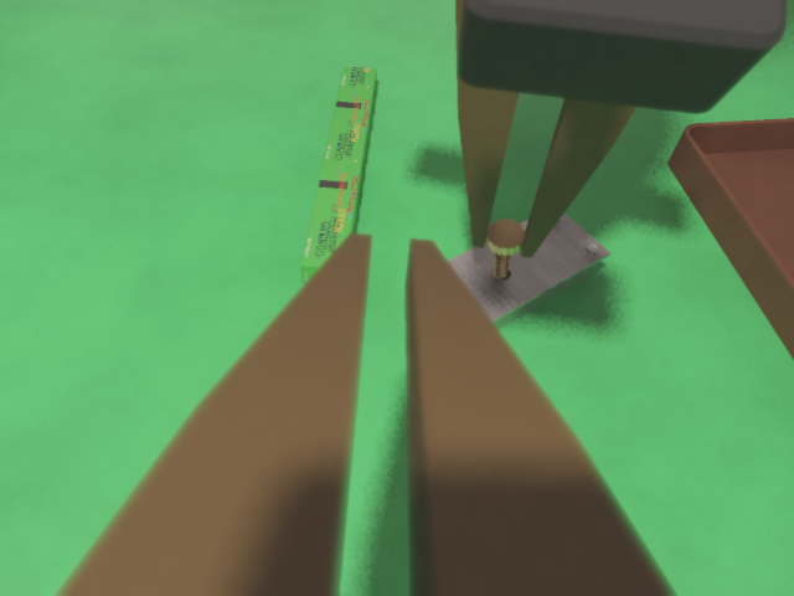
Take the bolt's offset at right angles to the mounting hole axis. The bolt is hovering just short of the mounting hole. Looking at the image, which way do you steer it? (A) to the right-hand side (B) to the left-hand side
A

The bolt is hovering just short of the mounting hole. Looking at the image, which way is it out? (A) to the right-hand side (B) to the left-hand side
B

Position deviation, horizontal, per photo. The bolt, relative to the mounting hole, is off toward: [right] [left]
Left

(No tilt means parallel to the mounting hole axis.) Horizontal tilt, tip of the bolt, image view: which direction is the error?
Right

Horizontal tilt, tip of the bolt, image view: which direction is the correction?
Left

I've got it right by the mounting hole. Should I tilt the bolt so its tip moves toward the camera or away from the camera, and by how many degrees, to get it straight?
Tip toward the camera, 6°

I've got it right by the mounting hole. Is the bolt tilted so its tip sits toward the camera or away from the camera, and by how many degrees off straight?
Tip away from the camera, 6°

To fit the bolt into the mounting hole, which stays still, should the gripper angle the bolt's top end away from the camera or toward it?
Angle the top end 6 degrees away from the camera.
